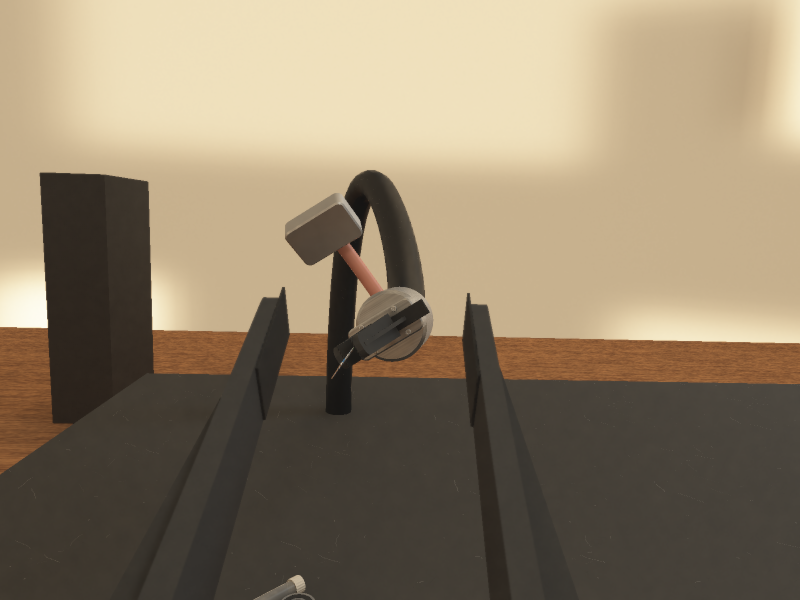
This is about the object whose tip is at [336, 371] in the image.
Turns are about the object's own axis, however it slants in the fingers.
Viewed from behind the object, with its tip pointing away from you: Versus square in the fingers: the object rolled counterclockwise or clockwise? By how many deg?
25° clockwise

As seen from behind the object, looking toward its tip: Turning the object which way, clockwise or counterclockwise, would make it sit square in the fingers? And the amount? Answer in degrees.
25° counterclockwise

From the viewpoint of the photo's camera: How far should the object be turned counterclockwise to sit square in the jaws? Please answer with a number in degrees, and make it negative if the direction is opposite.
-25
